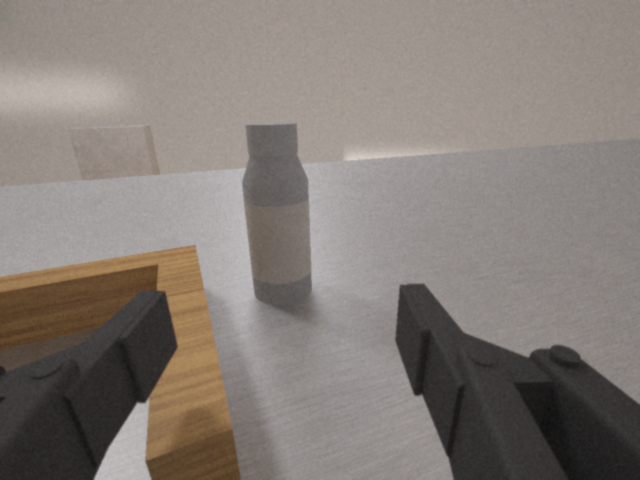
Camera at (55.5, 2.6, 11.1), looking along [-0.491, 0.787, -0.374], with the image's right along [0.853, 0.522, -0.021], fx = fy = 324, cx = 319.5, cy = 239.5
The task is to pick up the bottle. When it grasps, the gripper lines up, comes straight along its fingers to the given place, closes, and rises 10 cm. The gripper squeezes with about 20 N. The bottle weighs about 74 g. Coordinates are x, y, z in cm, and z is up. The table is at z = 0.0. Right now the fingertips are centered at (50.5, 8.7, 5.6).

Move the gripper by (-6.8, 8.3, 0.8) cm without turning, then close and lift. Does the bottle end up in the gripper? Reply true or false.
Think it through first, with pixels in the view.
Open fingertips: (221, 197) and (331, 195)
Their height above the table: 6.4 cm
Way in: clear.
The fingers overlap it by 1.6 cm from their tips.
Width at the pads: 3.6 cm
Once gripped, the pads press on it about 10° from head-on.
Weight: about 74 g
Center of mass: (278, 222)
The pads can hold that.
Answer: true

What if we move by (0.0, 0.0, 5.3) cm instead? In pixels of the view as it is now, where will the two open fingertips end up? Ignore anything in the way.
(126, 119) and (412, 112)

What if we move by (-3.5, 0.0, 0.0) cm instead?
(107, 288) and (296, 283)

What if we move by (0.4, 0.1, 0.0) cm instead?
(186, 321) and (412, 315)

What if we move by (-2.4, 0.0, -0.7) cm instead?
(130, 314) and (324, 309)

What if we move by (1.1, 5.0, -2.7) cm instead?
(305, 317) and (457, 313)
